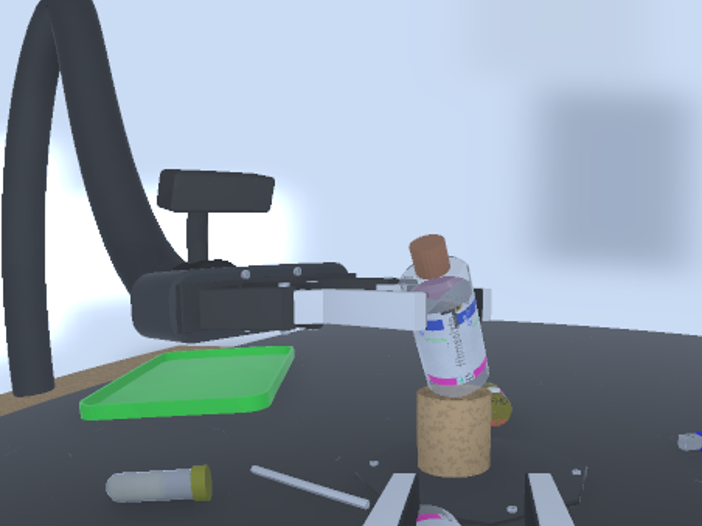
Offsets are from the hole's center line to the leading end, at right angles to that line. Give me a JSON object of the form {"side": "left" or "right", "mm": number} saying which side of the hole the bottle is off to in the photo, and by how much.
{"side": "right", "mm": 1.8}

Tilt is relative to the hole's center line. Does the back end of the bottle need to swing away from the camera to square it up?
Yes

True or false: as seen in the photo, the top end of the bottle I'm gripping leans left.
True

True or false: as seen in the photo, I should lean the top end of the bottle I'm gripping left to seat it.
False

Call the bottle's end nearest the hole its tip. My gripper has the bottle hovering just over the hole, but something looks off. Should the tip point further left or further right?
Further left.
